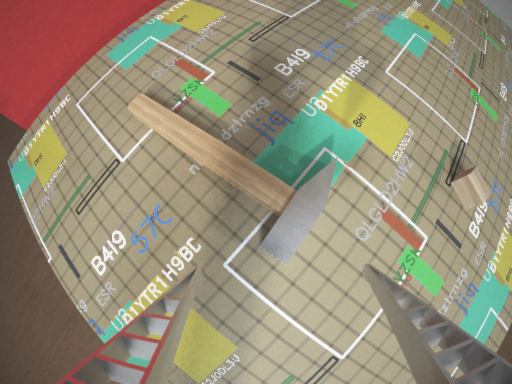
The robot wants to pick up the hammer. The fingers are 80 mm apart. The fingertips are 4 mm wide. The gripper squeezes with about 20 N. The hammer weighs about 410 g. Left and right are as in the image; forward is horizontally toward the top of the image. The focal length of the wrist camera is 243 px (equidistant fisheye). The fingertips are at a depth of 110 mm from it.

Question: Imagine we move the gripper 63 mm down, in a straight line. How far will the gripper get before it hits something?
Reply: All the way

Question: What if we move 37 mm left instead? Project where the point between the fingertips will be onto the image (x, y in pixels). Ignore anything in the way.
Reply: (208, 270)

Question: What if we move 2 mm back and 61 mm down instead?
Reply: (277, 268)

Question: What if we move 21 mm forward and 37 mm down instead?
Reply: (279, 234)

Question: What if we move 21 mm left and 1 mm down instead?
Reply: (240, 271)

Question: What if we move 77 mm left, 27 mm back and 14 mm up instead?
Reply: (121, 319)

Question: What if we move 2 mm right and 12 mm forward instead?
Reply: (289, 246)

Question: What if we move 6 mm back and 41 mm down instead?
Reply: (279, 275)

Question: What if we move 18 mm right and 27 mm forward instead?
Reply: (320, 216)
